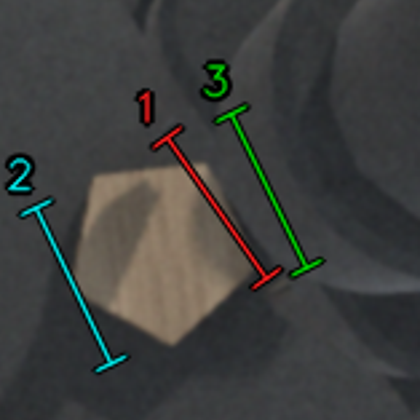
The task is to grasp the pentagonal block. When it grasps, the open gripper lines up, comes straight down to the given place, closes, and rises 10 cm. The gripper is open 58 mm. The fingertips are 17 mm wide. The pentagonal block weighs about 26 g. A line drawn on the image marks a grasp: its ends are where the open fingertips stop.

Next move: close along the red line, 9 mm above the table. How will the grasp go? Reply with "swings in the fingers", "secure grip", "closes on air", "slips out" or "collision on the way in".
secure grip
